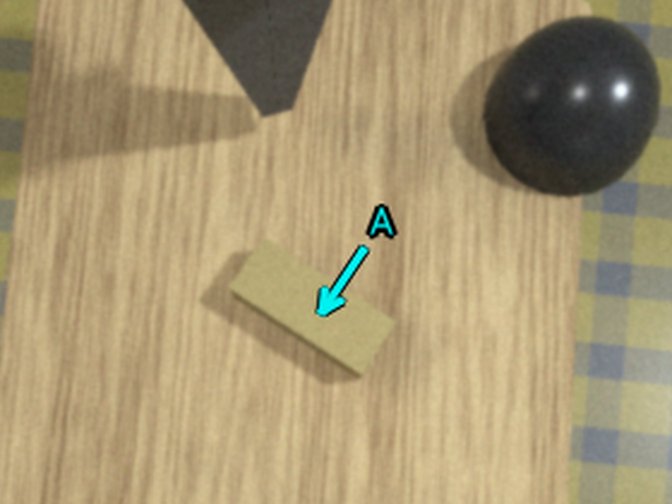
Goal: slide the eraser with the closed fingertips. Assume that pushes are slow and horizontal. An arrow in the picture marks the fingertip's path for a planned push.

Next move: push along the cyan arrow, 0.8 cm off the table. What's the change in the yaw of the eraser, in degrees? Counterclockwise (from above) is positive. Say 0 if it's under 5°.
-30
